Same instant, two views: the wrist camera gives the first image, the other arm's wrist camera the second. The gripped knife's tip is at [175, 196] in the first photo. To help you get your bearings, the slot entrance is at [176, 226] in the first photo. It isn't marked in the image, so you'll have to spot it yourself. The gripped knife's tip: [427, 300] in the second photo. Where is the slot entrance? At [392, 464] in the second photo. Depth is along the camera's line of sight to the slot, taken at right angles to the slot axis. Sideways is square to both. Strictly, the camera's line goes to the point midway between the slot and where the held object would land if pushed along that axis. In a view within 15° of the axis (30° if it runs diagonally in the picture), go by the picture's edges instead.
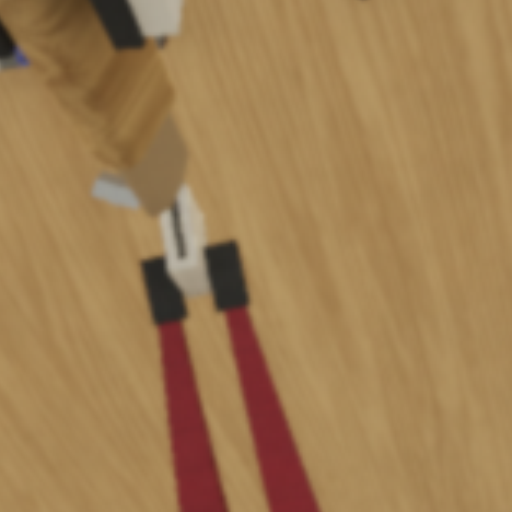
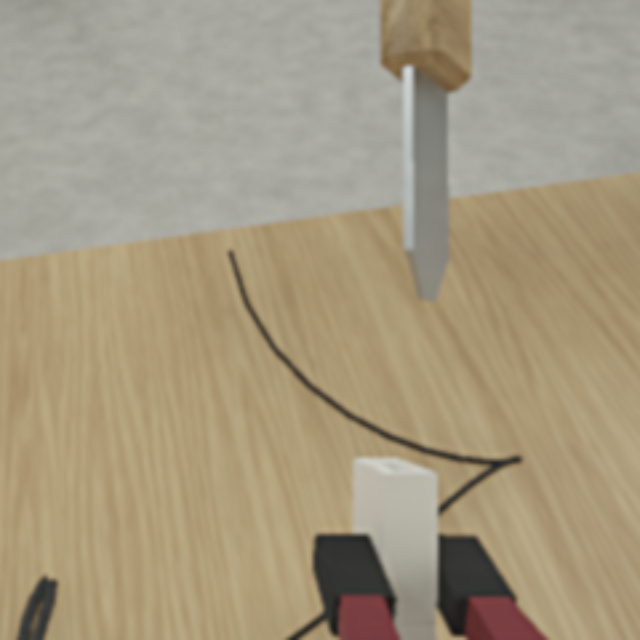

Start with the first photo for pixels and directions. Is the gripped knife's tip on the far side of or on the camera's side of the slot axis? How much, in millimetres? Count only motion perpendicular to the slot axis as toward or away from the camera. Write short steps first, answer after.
The first photo: leading end at [175, 196], slot at [176, 226]
The second photo: leading end at [427, 300], slot at [392, 464]
Let g be the gap along the axis, d the offset away from the first photo's camera, and s the offset to the right in the first photo
s ≈ 3.5 mm
In the first photo it looks 6.3 mm out along the axis: 0.4 g + 0.92 d - 0.02 s = 6.3
In the second photo it looks 28.9 mm out along the axis: 1.0 g + 0.08 d + 0.05 s = 28.9
Solving: g = 29.2 mm, d = -5.8 mm
So: 5.8 mm to the camera's side
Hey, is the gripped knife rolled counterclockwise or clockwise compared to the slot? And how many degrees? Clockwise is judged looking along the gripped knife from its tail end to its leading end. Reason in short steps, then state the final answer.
Across its leading end, its midline runs from [169, 208] to [181, 185]
Matched to the slot, that would run from [177, 208] to [173, 184]
So it's rolled about 36° clockwise
So: 36 degrees clockwise
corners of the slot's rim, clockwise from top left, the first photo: [167, 196], [176, 194], [186, 256], [177, 258]
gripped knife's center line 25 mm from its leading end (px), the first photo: [152, 154]
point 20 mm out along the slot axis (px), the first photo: [161, 199]
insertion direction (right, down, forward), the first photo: [0.00, 0.25, 0.97]
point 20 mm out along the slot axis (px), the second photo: [392, 353]
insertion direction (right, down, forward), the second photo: [-0.01, 1.00, -0.04]
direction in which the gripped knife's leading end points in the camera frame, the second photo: [-0.01, 1.00, -0.04]
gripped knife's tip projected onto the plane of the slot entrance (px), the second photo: [427, 467]
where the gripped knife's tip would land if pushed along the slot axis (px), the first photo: [197, 236]
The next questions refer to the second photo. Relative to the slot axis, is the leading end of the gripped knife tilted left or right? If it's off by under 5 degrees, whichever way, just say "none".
none
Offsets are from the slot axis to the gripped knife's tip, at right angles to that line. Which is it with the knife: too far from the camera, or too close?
Too close to the camera, 2.8 mm.
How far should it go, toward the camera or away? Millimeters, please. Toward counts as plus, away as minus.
-2.8 mm
